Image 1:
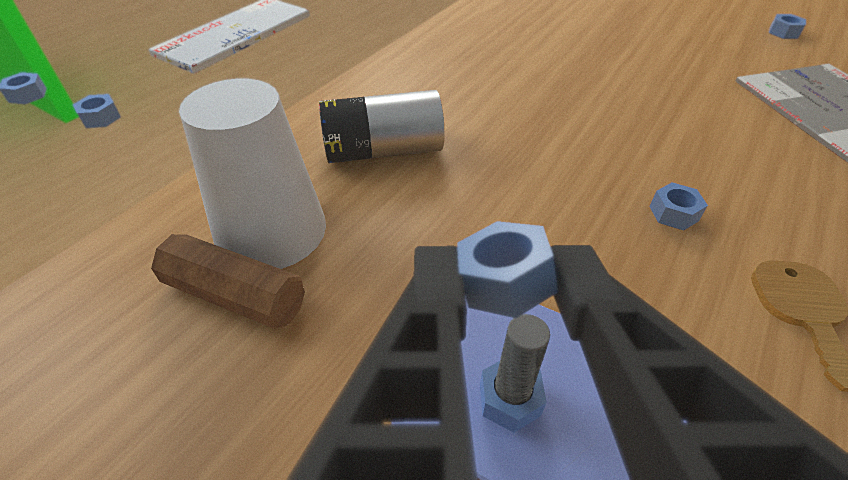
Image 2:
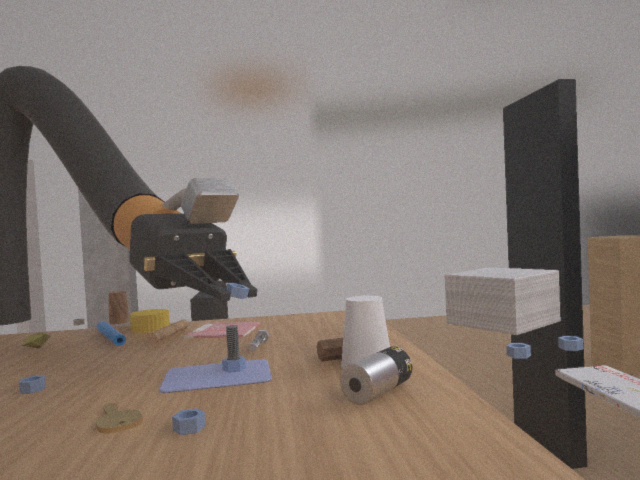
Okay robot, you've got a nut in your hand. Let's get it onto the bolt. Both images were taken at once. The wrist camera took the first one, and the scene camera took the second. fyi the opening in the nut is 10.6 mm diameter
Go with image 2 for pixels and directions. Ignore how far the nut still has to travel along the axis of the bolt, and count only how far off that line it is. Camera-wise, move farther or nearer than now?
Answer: Nearer

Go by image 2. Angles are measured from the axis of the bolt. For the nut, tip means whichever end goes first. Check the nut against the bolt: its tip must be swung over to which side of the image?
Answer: Right

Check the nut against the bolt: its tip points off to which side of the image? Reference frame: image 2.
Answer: Left

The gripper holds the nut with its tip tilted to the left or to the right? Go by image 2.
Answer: The tip is tilted to the left.

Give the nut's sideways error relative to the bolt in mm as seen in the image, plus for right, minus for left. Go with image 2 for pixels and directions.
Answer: +5 mm

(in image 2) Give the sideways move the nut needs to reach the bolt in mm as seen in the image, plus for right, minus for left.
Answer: -5 mm

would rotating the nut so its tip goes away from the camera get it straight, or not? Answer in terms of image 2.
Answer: no
